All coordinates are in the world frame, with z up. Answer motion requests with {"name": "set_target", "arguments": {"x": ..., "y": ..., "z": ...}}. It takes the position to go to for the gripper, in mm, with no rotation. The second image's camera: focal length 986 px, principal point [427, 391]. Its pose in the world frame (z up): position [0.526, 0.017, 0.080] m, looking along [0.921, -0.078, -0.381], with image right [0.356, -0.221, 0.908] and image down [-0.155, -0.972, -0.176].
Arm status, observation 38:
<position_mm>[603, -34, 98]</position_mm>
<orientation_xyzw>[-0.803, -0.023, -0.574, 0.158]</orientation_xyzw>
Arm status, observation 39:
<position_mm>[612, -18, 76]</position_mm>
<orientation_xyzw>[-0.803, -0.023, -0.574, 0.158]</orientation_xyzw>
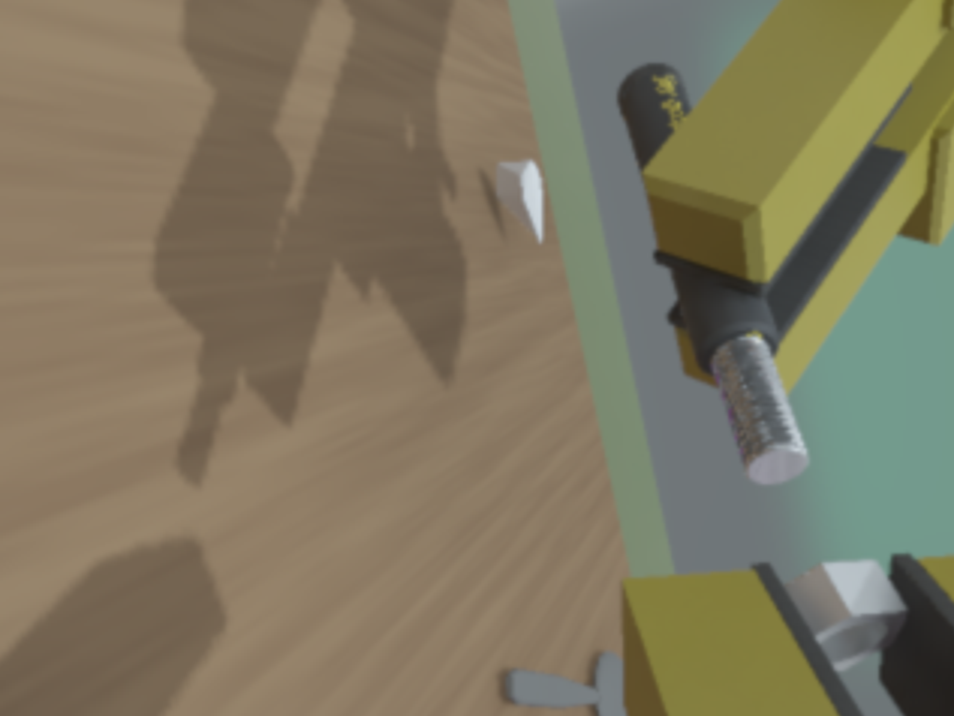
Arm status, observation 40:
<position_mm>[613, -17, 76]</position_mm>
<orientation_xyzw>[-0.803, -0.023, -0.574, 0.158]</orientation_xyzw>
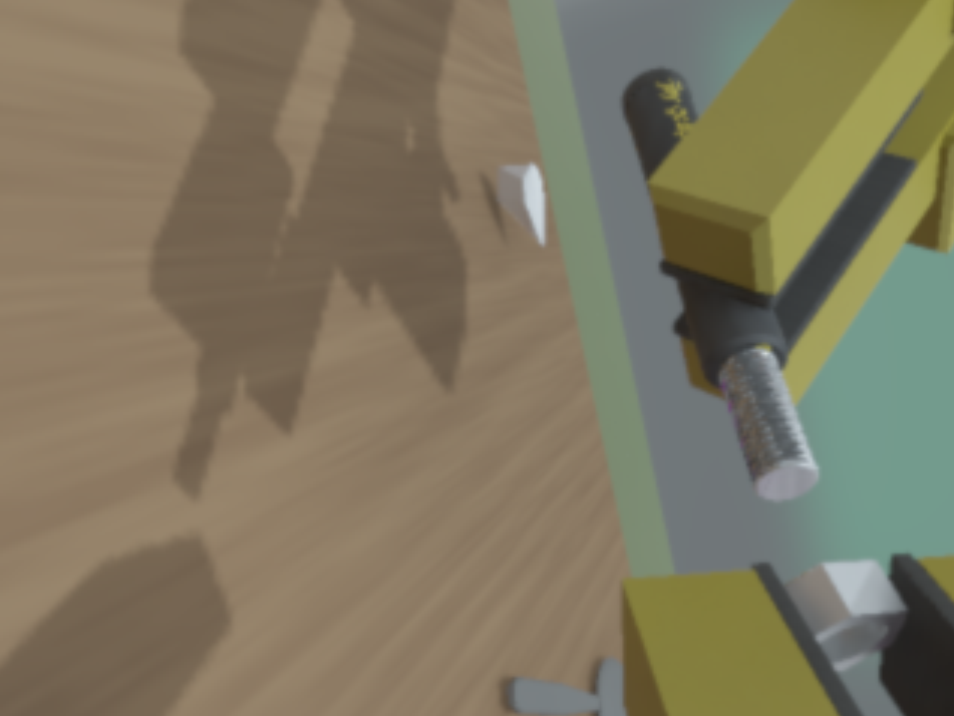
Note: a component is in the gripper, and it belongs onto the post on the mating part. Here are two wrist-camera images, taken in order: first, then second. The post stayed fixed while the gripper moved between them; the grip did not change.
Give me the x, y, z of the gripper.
[613, -17, 76]
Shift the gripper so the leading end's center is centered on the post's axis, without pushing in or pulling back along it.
{"name": "set_target", "arguments": {"x": 612, "y": -16, "z": 76}}
